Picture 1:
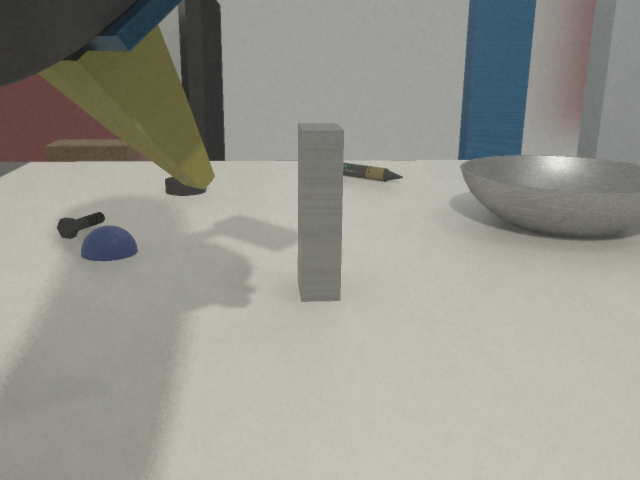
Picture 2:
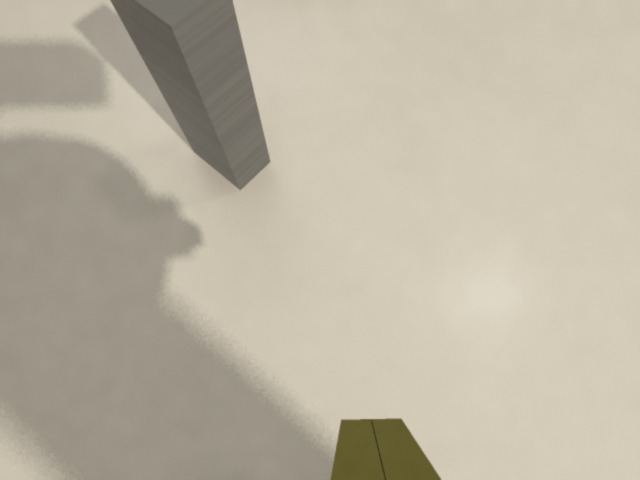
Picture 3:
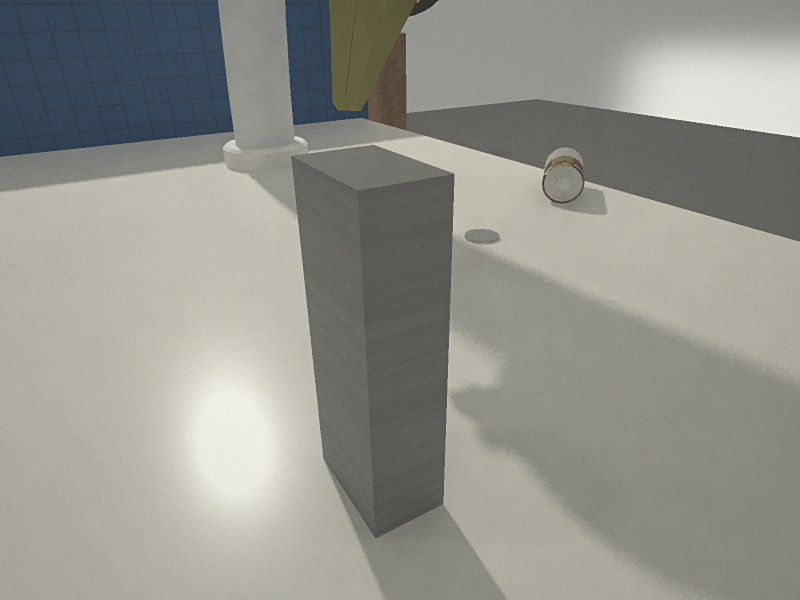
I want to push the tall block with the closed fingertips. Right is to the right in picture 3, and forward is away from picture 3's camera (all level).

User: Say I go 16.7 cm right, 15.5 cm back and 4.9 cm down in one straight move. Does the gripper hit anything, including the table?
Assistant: No.
